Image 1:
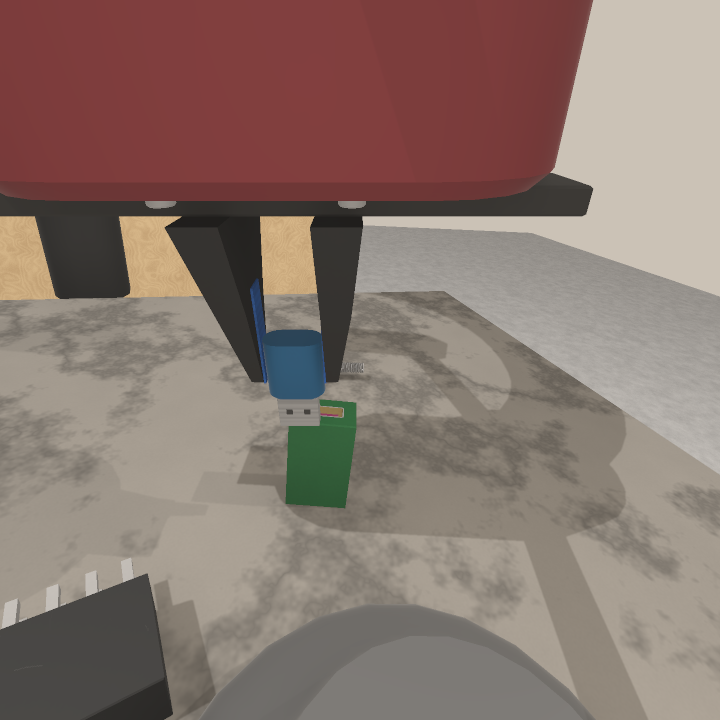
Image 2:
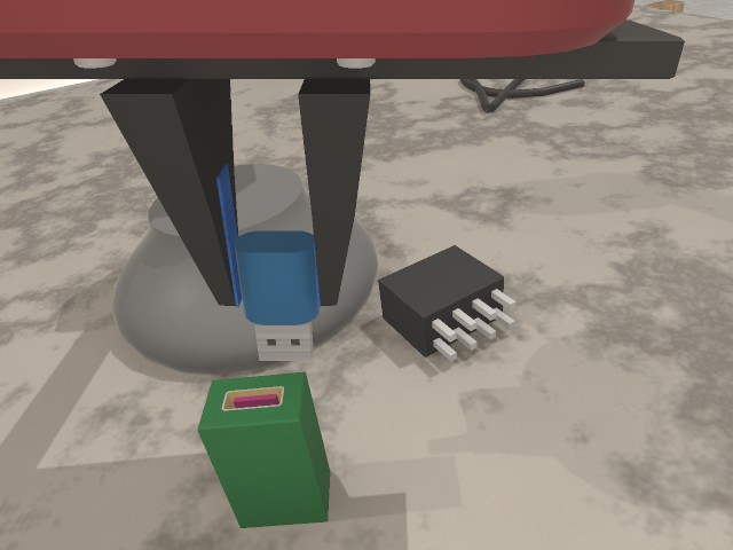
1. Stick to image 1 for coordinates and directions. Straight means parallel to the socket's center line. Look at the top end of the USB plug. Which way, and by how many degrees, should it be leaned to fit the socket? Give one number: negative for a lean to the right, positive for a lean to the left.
-7°

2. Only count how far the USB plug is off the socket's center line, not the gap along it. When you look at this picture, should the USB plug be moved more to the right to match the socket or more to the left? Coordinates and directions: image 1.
right

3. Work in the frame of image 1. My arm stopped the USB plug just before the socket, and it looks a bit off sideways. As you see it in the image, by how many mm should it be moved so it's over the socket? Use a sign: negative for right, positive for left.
-7.3 mm

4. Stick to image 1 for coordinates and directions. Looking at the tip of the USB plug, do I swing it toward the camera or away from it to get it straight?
Toward

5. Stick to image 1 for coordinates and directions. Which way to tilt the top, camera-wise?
Away from the camera.

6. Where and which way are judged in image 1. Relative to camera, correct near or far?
Far

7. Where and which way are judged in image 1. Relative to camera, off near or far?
Near
